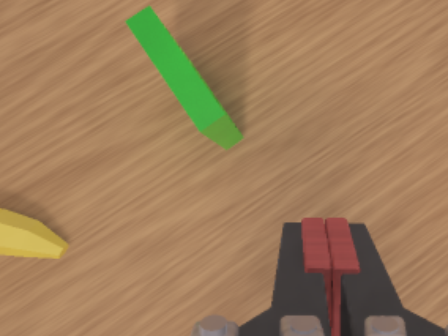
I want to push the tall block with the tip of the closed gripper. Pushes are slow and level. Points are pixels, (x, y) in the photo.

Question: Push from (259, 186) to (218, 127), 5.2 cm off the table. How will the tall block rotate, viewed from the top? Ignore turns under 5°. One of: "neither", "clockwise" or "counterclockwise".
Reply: neither
